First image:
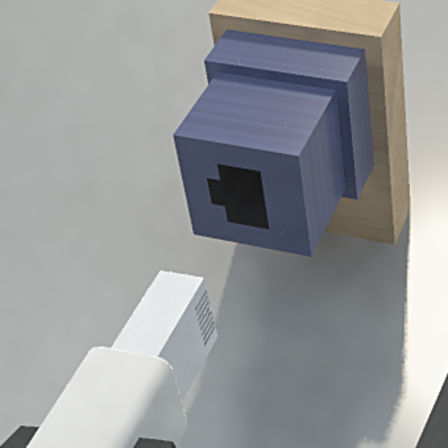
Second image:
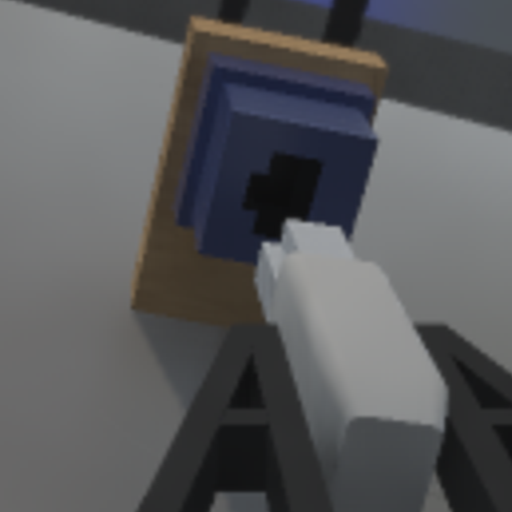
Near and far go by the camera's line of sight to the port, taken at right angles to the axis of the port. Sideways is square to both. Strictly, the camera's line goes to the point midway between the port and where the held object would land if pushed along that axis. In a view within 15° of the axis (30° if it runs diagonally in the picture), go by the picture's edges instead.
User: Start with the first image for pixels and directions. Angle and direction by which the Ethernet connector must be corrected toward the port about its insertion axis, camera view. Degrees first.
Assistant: 2.2° clockwise
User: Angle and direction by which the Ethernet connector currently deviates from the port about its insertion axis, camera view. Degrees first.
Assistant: 2.2° counterclockwise
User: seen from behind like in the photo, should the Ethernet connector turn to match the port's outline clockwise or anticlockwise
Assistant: clockwise
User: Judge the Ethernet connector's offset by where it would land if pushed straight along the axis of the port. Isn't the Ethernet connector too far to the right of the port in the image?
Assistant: Yes
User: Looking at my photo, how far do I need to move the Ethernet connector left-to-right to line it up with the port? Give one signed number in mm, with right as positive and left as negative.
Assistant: -1.1 mm
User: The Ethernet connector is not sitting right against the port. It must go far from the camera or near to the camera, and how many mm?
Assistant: Near to the camera, by 2.0 mm.
